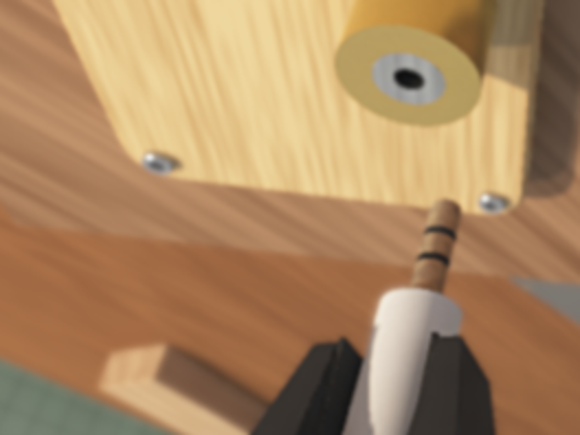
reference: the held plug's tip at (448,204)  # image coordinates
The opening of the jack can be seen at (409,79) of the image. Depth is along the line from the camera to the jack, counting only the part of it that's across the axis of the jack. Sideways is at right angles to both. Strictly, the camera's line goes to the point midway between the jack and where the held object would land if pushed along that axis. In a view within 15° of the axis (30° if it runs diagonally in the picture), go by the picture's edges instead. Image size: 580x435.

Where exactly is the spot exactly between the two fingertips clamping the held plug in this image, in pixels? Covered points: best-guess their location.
(406,357)
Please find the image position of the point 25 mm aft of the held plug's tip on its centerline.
(397,407)
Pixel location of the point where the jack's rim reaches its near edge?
(411,68)
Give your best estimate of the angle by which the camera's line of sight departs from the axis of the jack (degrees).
48°
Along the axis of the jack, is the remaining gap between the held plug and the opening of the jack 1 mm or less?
no
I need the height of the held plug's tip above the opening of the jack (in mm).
18 mm
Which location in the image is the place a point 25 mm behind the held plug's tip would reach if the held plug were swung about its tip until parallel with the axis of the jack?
(405,408)
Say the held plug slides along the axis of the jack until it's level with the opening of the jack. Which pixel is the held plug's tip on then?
(472,89)
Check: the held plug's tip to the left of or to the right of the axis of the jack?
right
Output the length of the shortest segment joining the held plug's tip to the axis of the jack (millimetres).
8 mm
